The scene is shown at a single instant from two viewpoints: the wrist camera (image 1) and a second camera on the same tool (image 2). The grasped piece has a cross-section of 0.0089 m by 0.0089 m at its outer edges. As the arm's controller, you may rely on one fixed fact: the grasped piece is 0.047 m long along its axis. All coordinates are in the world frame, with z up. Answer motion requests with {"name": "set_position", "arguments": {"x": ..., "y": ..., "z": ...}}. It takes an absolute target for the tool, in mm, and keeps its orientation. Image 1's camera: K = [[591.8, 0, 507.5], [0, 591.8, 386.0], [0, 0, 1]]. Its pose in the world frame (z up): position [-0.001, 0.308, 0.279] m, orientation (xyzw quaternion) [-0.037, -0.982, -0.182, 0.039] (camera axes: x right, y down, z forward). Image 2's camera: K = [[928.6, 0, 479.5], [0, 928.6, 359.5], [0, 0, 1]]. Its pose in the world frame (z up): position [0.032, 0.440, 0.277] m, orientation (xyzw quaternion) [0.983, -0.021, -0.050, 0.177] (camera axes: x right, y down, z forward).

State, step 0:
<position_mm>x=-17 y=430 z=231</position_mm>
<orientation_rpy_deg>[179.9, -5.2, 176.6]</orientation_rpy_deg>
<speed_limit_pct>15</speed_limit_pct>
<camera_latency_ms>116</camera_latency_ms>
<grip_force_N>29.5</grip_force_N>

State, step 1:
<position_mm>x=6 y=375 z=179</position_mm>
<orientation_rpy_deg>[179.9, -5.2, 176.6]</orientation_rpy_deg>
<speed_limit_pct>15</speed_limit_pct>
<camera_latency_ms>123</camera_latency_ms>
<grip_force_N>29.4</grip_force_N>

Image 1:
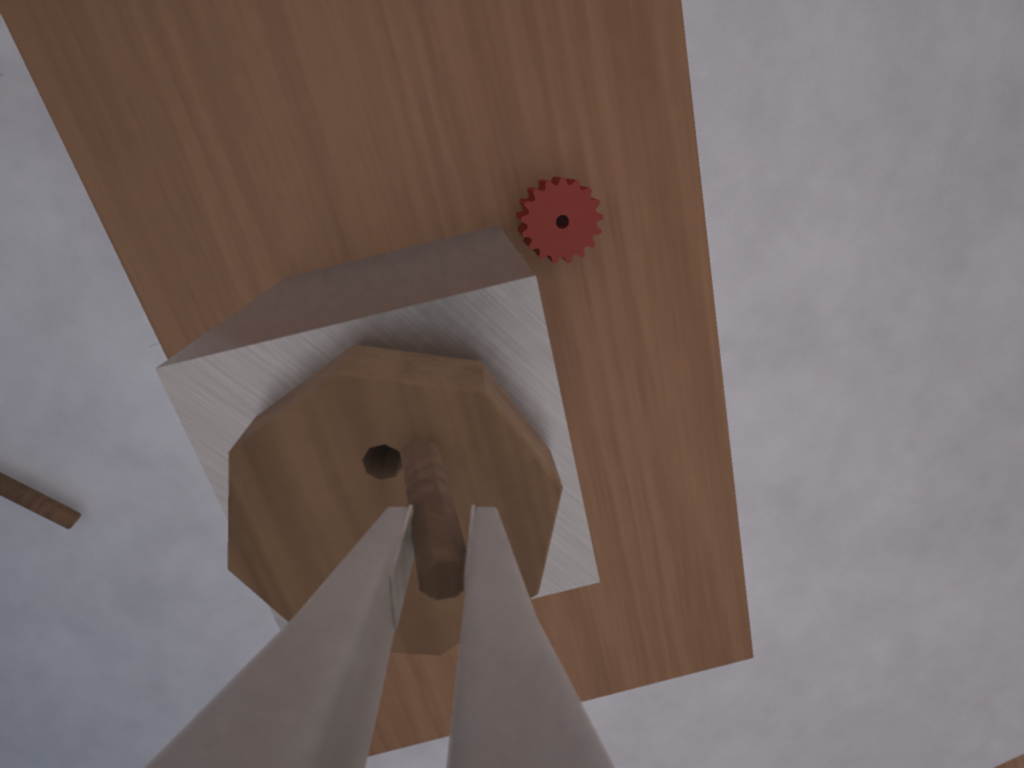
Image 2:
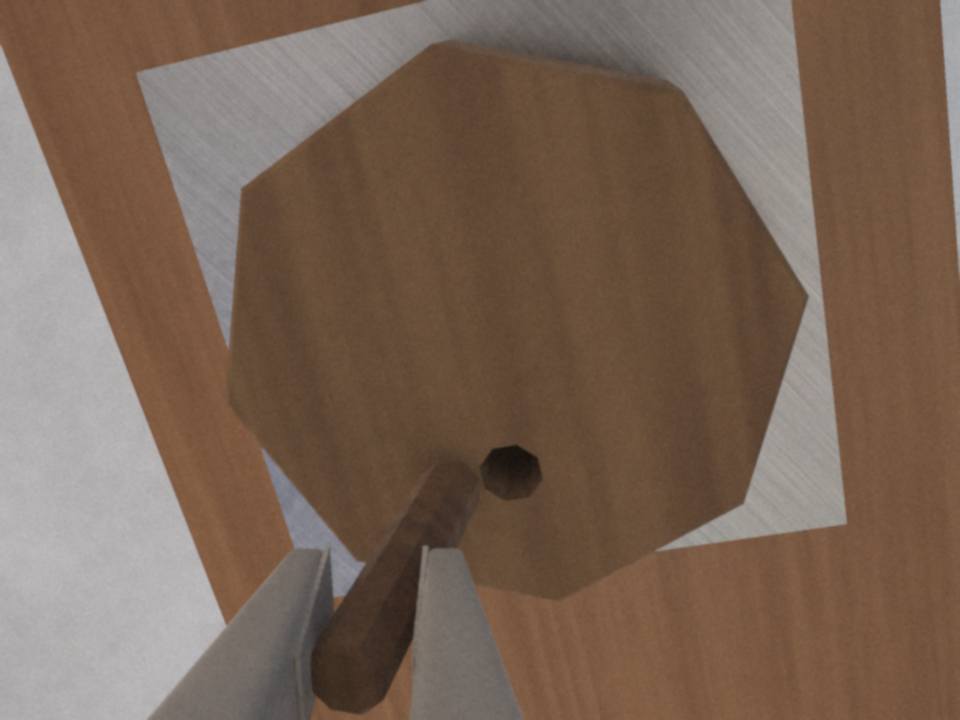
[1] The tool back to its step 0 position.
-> {"name": "set_position", "arguments": {"x": -17, "y": 430, "z": 231}}
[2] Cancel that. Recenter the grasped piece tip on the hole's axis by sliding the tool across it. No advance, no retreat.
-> {"name": "set_position", "arguments": {"x": 15, "y": 377, "z": 179}}
